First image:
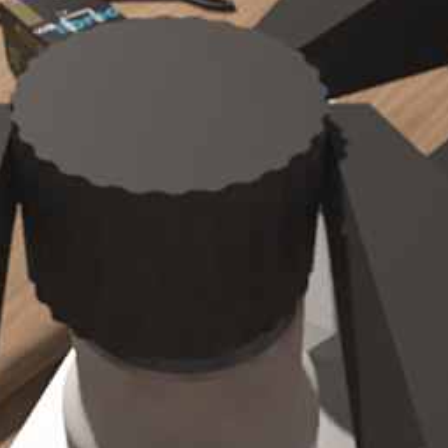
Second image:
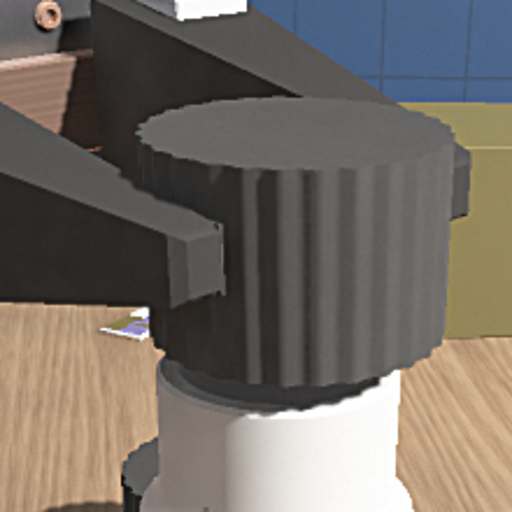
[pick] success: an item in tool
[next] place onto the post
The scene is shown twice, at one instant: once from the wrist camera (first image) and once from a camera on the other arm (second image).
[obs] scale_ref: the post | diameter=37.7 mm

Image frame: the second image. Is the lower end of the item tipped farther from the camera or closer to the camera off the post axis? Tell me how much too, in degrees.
1° farther
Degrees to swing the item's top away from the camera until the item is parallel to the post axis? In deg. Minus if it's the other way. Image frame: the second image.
1
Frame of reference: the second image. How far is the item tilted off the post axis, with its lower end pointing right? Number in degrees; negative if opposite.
1
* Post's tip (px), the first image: [186, 285]
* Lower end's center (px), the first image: [170, 250]
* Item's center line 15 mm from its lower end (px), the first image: [169, 175]
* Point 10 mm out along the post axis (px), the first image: [184, 238]
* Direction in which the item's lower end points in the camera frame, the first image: [0.00, 0.83, 0.56]
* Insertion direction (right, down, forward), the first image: [0.04, 0.83, 0.56]
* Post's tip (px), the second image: [278, 364]
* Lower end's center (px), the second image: [297, 327]
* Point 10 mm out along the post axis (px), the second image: [279, 302]
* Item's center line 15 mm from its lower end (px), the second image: [297, 231]
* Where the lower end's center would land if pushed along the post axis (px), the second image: [297, 364]
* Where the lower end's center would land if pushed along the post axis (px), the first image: [171, 278]
